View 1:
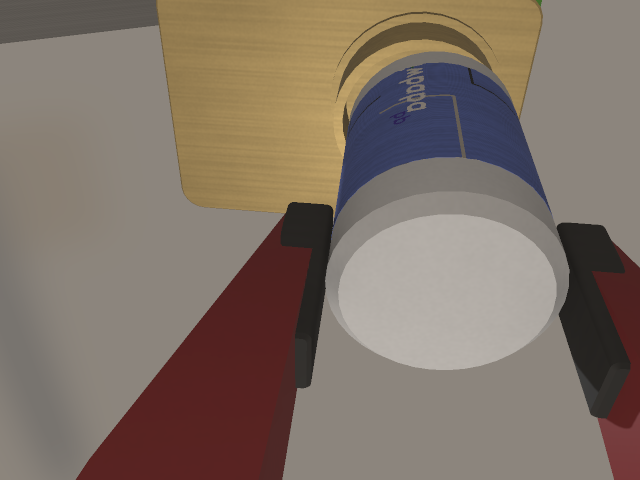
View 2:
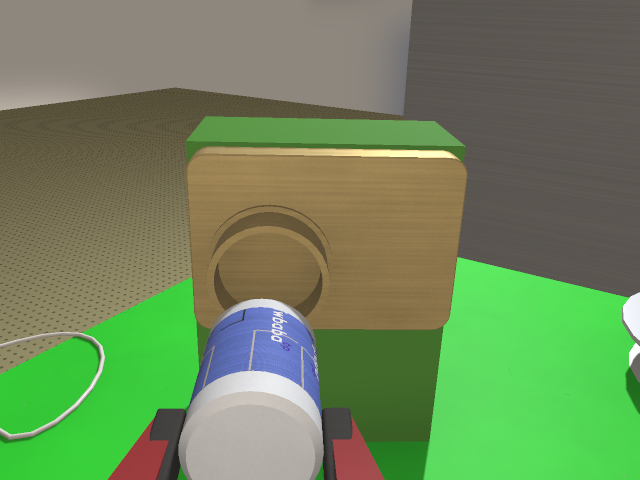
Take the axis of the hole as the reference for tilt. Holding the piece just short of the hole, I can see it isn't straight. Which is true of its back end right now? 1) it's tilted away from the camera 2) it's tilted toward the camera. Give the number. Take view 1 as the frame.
1

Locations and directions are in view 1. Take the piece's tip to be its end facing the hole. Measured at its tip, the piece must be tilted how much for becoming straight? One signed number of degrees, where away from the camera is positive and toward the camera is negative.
+2°

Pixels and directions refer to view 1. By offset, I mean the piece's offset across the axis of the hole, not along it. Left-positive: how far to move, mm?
3 mm

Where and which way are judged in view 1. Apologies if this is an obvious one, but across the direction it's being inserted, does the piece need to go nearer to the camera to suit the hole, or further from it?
further
